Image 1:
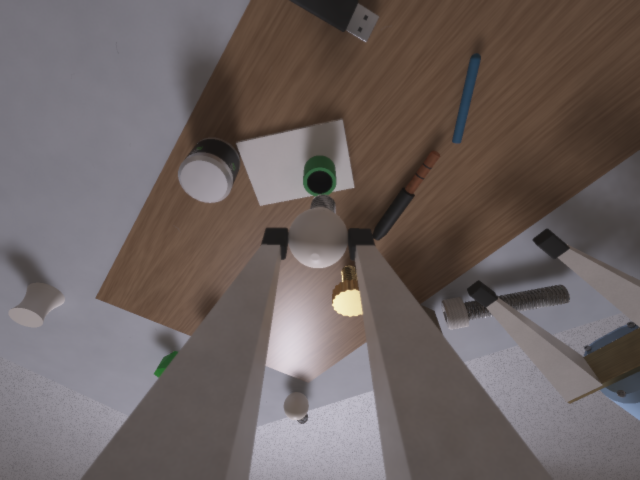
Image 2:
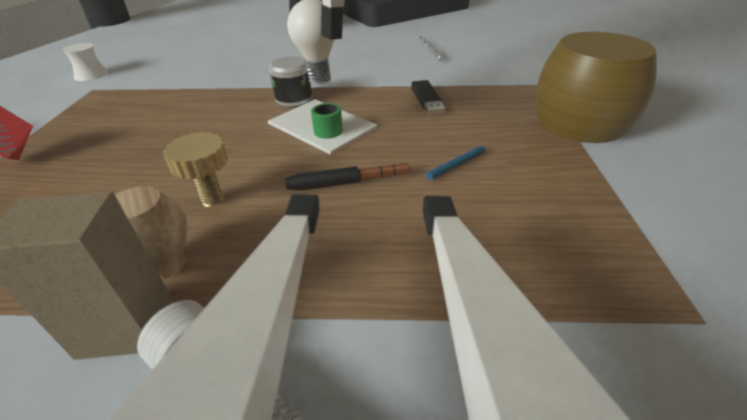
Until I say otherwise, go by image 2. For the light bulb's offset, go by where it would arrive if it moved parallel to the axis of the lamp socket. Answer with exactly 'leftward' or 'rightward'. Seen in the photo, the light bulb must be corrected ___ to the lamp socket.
rightward
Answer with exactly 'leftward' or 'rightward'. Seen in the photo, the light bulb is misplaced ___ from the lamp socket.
leftward
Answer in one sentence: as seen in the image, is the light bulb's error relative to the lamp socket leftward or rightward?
Its error is leftward.
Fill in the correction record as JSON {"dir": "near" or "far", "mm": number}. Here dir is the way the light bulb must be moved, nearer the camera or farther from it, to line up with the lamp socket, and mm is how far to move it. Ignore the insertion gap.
{"dir": "far", "mm": 3.0}
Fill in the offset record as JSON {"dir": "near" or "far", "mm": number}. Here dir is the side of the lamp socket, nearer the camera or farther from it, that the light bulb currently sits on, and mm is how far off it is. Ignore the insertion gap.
{"dir": "near", "mm": 3.0}
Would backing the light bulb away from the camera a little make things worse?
No
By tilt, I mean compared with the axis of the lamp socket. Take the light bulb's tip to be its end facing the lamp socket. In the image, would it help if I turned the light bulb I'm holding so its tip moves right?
No
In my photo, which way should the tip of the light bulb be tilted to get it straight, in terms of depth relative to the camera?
Away from the camera
